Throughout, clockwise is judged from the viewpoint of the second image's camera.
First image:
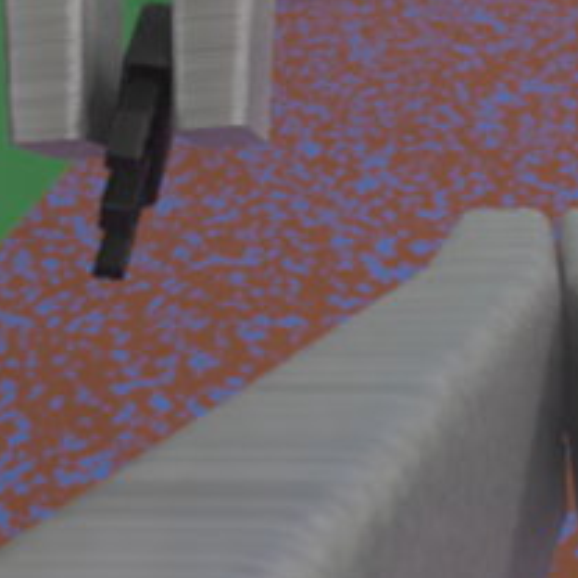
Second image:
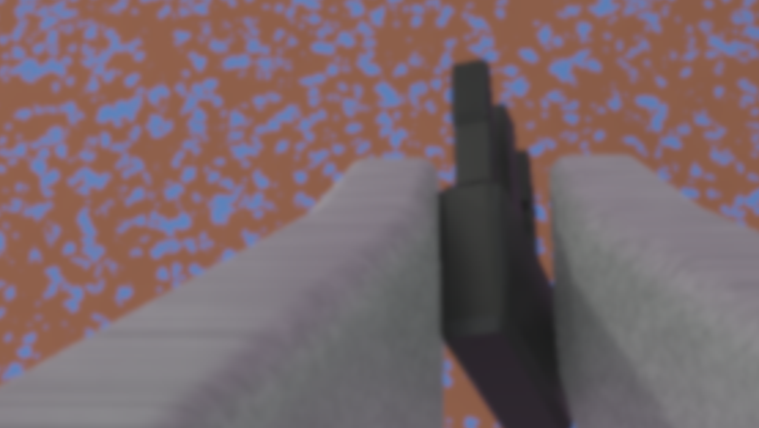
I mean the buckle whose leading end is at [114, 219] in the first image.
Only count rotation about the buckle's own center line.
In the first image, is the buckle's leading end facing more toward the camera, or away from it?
Toward

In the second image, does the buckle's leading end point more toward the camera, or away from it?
Away

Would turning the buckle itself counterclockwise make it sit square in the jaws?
No
